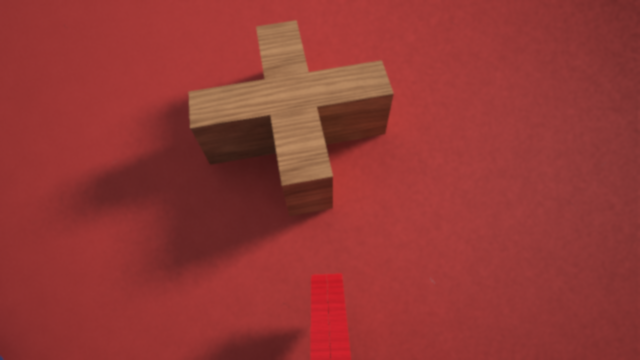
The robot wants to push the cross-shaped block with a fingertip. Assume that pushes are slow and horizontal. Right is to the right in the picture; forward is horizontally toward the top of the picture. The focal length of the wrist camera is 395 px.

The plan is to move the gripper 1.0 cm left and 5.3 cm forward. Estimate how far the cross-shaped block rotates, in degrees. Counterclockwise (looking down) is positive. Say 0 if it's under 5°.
0

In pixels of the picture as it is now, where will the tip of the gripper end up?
(304, 168)

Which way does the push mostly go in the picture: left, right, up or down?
up

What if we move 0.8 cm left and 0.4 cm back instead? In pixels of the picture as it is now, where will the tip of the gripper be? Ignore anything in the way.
(306, 299)
